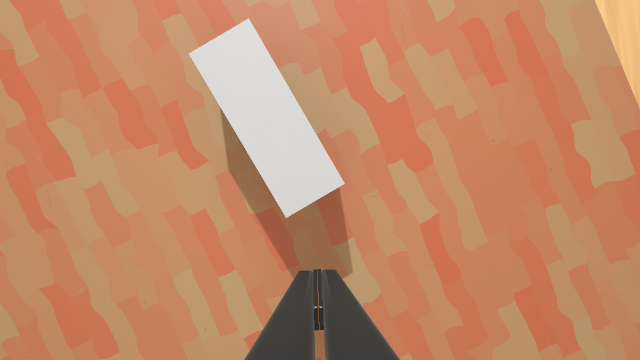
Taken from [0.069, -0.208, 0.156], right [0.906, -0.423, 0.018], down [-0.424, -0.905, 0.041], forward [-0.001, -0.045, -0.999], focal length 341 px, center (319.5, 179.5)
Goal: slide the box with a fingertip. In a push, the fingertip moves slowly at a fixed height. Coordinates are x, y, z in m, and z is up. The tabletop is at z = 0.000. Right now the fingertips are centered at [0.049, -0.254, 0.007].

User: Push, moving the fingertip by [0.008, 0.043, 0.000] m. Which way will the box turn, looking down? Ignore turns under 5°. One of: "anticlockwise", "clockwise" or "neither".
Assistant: neither
